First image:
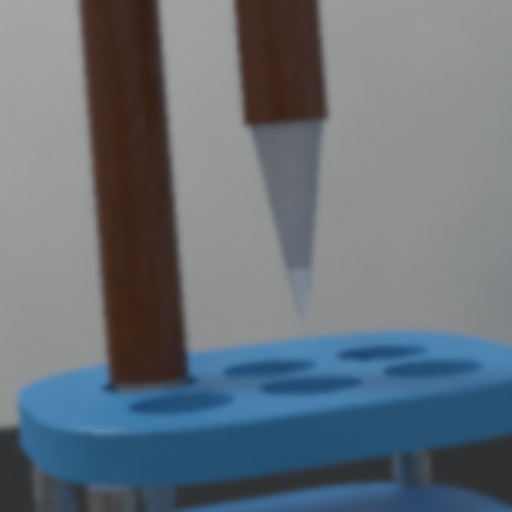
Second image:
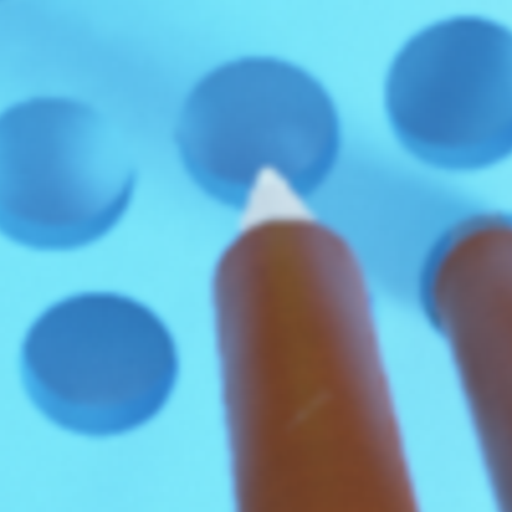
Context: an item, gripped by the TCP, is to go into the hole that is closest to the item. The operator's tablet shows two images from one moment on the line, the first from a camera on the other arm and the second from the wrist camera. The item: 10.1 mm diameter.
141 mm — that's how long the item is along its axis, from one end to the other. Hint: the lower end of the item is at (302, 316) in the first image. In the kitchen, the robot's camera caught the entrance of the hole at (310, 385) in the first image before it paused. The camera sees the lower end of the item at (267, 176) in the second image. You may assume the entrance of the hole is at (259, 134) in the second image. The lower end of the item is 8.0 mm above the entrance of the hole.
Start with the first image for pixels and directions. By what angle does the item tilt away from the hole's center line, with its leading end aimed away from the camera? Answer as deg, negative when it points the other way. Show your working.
If it were straight, the item would be seen about 83° from end-on
It's seen about 83° from end-on
Its tail end leans 83 - 83 = 0°
Final answer: 0

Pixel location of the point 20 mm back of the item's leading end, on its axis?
(288, 145)

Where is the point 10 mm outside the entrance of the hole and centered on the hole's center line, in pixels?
(303, 299)

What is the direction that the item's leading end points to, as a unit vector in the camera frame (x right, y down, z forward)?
[0.08, 1.00, -0.01]

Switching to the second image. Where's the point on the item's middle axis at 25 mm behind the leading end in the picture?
(289, 303)

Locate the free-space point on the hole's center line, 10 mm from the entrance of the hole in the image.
(266, 178)

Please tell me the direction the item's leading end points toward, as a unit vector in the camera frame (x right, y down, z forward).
[-0.13, -0.42, 0.90]

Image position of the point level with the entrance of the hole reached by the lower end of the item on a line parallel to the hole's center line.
(261, 141)

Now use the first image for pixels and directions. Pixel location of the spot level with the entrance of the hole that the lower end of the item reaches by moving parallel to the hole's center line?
(308, 384)

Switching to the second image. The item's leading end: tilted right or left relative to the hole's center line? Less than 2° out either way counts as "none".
none

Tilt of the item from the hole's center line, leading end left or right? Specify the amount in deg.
0°
